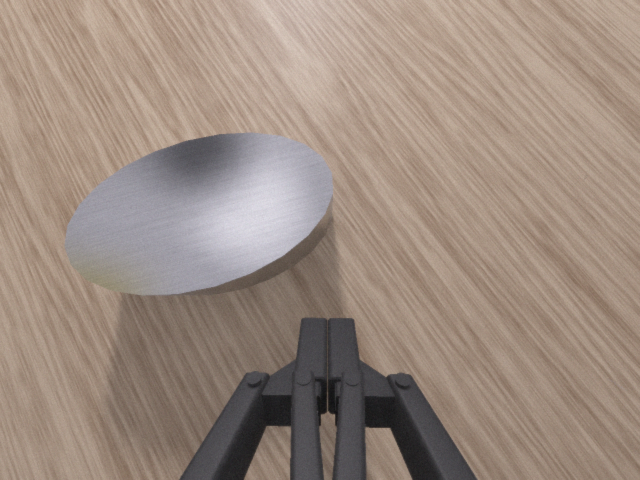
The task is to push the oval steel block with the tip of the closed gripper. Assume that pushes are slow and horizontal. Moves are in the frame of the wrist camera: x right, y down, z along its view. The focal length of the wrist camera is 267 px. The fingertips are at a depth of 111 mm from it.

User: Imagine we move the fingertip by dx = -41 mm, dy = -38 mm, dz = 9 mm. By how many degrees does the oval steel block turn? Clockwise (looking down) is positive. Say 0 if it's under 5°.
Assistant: 0

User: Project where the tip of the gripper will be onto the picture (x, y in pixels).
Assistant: [236, 241]

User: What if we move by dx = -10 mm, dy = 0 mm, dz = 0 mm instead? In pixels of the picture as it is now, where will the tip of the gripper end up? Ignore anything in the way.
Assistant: [303, 333]

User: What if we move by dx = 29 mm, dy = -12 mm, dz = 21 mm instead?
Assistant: [384, 294]

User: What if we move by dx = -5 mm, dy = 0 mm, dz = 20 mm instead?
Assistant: [317, 319]

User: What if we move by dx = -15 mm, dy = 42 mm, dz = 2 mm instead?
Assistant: [292, 430]
